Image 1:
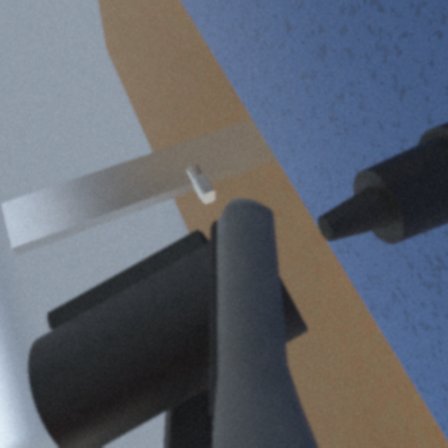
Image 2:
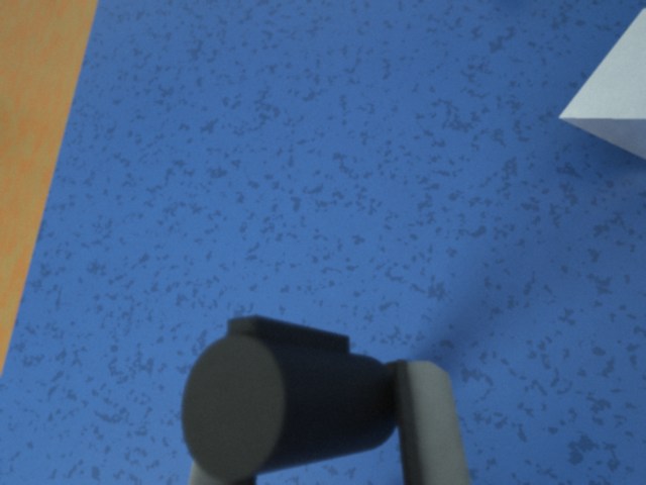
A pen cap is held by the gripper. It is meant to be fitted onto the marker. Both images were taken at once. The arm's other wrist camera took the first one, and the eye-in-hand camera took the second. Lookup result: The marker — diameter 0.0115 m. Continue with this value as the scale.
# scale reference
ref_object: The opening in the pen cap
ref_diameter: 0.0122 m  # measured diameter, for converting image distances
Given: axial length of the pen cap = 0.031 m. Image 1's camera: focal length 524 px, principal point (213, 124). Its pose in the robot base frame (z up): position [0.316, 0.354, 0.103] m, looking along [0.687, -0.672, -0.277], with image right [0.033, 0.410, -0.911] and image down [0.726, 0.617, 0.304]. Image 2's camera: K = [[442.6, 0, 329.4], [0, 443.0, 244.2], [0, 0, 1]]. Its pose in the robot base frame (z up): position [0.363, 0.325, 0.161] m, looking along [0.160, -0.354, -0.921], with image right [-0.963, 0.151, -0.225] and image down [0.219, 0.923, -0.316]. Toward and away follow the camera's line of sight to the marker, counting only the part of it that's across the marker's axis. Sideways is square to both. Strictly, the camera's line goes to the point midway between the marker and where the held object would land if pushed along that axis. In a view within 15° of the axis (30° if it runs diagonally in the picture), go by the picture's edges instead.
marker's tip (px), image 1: (324, 228)
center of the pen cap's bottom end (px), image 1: (278, 273)
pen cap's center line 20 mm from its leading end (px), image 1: (141, 350)
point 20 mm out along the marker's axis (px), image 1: (179, 290)
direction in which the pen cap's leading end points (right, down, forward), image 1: [0.87, -0.48, 0.02]
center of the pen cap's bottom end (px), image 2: (359, 401)
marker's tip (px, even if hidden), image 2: (387, 392)
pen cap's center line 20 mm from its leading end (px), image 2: (288, 402)
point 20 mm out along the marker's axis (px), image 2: (372, 390)
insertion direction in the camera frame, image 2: [0.23, 0.32, 0.92]
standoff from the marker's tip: 7 mm
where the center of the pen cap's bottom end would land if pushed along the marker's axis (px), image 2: (365, 401)
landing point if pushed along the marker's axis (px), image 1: (325, 253)
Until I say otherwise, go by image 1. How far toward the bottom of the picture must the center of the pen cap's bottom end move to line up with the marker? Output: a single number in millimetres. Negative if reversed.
-3
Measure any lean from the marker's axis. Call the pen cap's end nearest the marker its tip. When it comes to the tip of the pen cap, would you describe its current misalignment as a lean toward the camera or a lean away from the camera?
Toward
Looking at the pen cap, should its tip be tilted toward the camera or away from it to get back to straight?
away
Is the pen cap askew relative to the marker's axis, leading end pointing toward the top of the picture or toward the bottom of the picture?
up
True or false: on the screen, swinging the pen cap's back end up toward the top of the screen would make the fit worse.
False
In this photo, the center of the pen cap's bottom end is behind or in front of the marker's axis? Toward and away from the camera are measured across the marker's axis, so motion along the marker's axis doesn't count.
behind
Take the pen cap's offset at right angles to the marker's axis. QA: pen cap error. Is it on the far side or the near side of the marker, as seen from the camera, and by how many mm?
Far side, 3 mm
